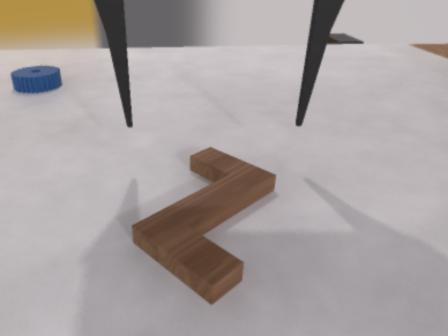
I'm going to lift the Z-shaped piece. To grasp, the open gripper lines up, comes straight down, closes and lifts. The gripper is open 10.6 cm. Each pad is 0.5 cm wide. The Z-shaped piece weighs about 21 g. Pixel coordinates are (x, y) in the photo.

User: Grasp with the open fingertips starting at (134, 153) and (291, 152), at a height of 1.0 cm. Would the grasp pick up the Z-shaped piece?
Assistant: No.
